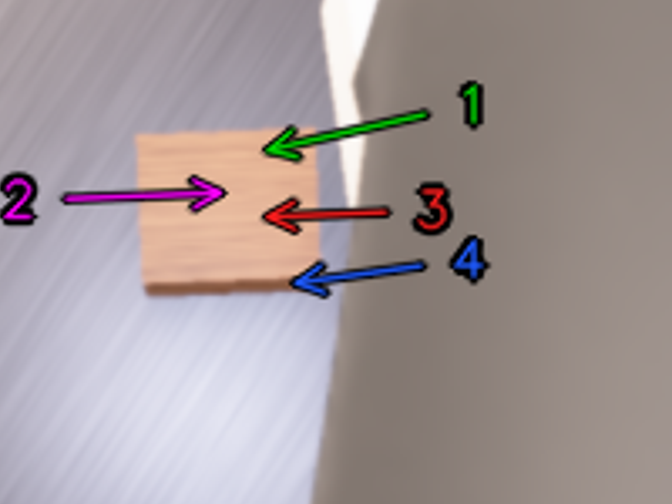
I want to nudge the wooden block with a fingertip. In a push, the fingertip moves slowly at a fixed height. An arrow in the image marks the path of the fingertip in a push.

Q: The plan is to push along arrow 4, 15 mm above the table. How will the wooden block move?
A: It slides, and turns clockwise by about 10° (seen from above).
